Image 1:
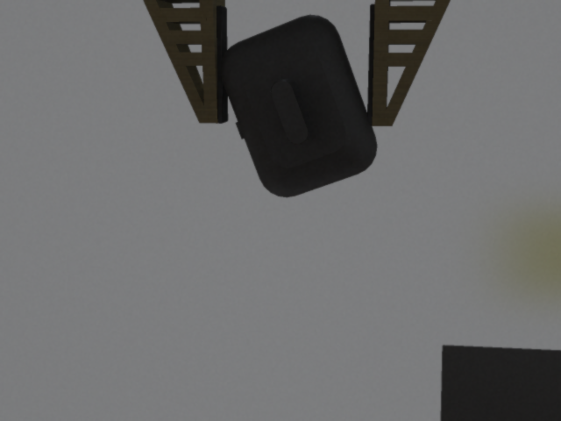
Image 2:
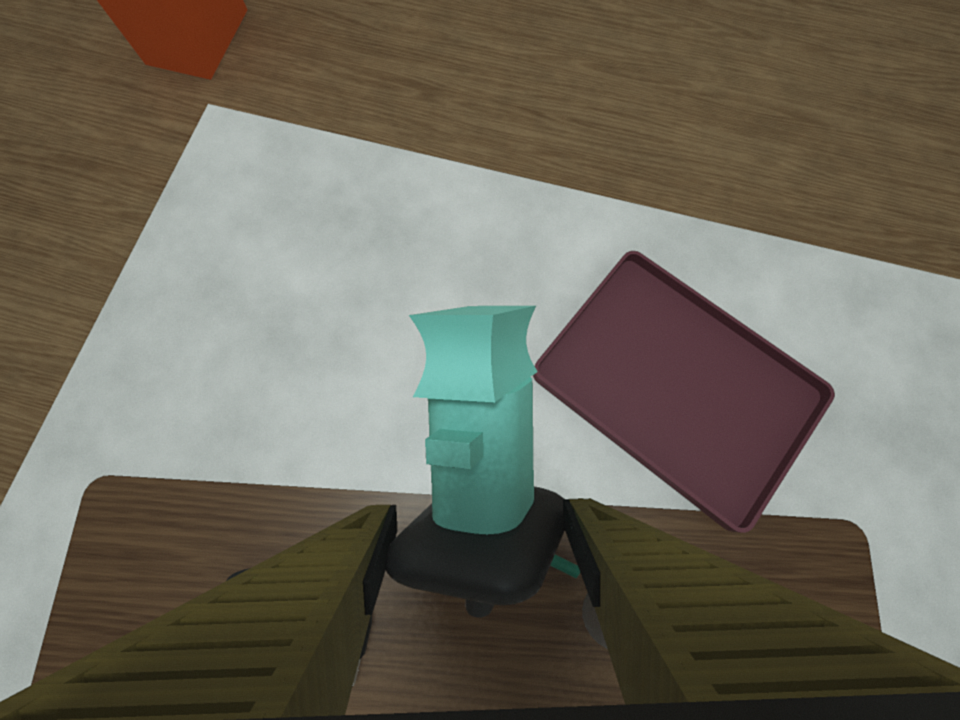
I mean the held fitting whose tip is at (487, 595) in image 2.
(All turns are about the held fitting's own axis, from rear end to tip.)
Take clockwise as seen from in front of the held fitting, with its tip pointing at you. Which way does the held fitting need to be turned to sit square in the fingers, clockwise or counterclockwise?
clockwise
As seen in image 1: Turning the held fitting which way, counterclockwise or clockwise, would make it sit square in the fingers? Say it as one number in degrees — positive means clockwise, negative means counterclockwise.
21
